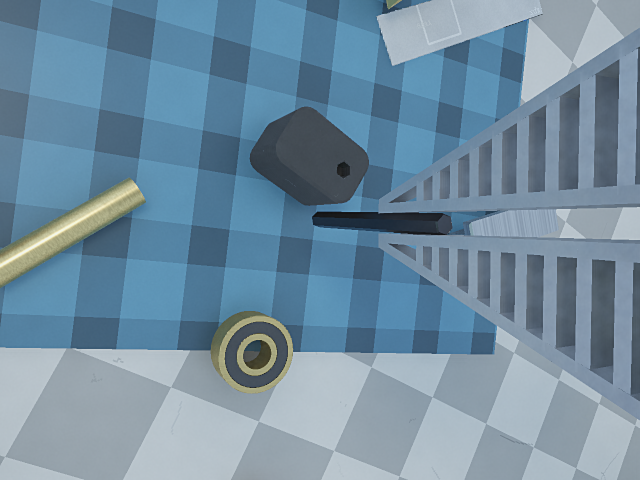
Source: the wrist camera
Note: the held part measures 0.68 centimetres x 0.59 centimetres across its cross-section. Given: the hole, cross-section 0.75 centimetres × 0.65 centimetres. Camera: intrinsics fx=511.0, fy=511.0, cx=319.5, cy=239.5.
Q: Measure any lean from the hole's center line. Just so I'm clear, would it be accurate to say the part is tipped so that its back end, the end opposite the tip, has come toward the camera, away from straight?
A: No
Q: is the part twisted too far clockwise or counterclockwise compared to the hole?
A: counterclockwise
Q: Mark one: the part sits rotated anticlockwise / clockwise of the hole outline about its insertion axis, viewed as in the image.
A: anticlockwise
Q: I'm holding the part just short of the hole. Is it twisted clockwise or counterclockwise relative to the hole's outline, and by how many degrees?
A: Counterclockwise, 15 degrees.
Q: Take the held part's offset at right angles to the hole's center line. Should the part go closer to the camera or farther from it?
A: Farther
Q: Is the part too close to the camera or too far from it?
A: Too close
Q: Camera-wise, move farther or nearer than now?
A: Farther
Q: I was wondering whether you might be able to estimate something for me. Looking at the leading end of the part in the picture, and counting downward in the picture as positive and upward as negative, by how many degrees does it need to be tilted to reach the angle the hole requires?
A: +2°
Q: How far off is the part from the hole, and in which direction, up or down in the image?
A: 19.8 mm down
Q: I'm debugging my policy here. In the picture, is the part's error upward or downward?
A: Downward
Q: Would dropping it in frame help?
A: No
